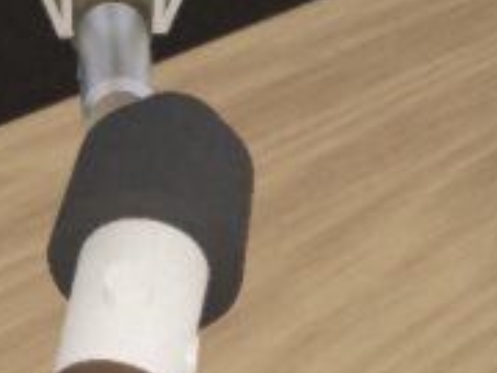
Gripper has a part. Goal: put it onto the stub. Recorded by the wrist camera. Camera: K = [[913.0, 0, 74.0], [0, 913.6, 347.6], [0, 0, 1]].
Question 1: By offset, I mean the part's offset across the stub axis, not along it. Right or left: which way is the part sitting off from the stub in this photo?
right

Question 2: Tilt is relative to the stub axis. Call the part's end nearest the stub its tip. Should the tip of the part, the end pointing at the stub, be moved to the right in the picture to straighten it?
No

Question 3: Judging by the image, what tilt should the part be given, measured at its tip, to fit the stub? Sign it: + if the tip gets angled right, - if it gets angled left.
-13°

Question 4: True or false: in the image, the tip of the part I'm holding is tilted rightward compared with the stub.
True

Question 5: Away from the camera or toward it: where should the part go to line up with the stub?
Away from it
